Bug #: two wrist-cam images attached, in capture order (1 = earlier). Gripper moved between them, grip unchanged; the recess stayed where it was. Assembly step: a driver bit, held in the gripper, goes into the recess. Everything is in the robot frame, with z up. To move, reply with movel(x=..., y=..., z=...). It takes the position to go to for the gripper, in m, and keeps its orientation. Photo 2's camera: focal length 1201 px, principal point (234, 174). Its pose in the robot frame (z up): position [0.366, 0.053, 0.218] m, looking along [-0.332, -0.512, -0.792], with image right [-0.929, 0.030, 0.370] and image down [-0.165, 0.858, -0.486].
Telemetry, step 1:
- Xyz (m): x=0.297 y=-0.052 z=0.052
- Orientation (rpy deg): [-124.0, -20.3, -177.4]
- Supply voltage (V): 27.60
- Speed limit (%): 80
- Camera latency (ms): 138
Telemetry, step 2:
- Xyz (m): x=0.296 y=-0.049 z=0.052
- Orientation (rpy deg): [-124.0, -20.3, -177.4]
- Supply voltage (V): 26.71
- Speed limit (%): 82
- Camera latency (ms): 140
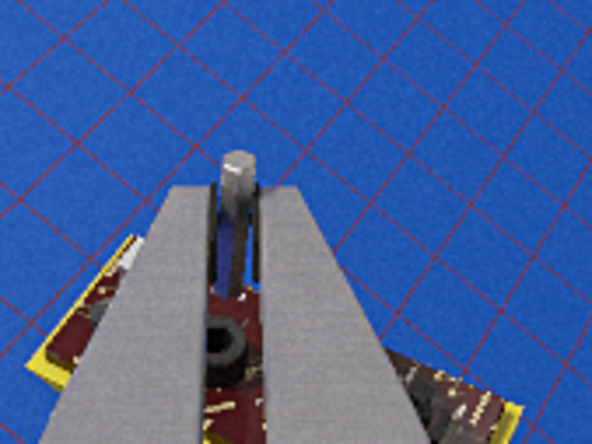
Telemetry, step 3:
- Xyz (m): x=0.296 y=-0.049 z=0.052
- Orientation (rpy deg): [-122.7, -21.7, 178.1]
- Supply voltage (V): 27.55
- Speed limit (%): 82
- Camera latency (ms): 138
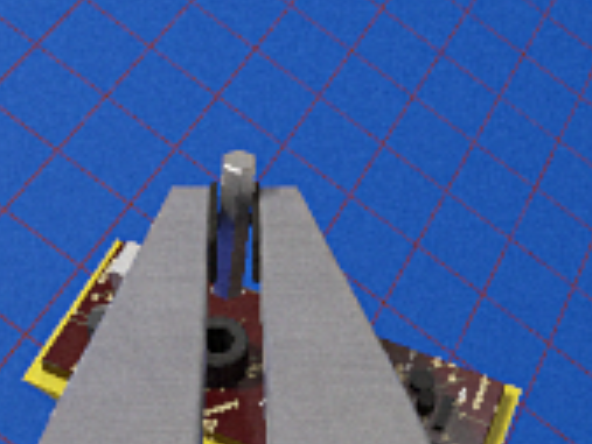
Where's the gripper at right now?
x=0.296 y=-0.049 z=0.052
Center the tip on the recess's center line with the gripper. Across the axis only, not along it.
movel(x=0.298, y=-0.045, z=0.052)
